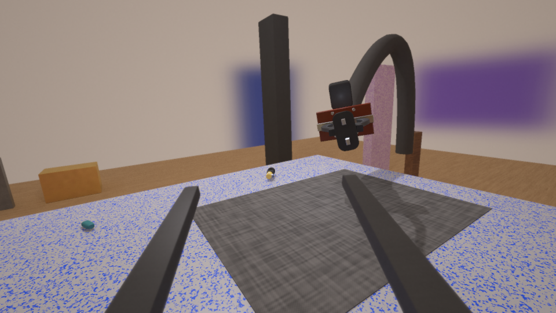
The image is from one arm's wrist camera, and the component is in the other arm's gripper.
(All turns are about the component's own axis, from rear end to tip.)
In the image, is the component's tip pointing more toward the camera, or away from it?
toward
